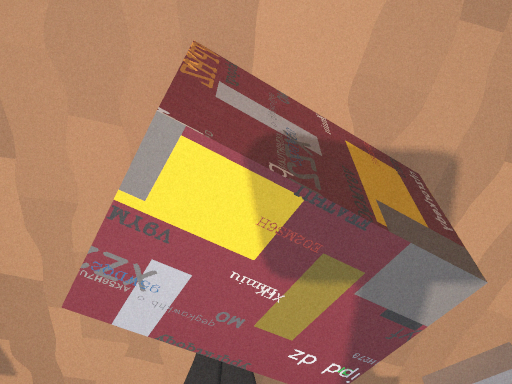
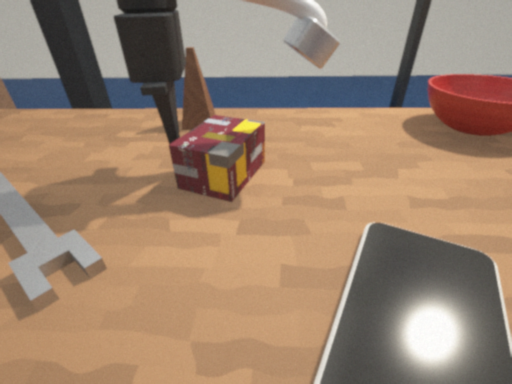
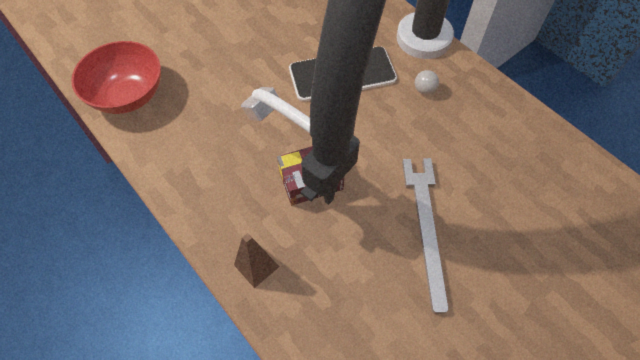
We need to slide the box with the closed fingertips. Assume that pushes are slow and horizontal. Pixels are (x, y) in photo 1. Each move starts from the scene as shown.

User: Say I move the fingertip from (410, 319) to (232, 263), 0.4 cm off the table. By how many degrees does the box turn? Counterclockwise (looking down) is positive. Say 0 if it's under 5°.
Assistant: -38

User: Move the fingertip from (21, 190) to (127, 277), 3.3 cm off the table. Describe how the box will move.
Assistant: It slides, and turns counterclockwise by about 20° (seen from above).

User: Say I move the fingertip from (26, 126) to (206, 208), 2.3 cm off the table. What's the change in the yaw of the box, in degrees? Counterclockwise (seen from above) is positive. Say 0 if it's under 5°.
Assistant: 0

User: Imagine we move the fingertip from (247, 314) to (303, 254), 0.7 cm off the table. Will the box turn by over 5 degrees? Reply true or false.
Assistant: true

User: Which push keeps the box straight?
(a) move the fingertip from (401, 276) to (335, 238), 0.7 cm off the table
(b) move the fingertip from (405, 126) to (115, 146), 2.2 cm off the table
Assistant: (a)

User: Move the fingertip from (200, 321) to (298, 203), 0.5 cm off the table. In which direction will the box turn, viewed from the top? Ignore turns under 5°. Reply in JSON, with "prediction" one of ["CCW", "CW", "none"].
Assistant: {"prediction": "CCW"}

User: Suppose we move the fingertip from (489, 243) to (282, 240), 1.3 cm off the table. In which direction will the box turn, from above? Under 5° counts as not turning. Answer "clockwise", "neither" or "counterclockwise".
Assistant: clockwise

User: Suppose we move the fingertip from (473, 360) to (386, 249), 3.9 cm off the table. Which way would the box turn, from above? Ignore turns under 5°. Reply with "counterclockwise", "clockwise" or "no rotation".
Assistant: counterclockwise

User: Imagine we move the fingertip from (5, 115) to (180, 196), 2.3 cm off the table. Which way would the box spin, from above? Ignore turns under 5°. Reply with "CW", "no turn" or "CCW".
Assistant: no turn

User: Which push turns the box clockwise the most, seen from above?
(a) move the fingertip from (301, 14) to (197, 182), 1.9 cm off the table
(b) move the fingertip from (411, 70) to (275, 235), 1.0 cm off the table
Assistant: (b)
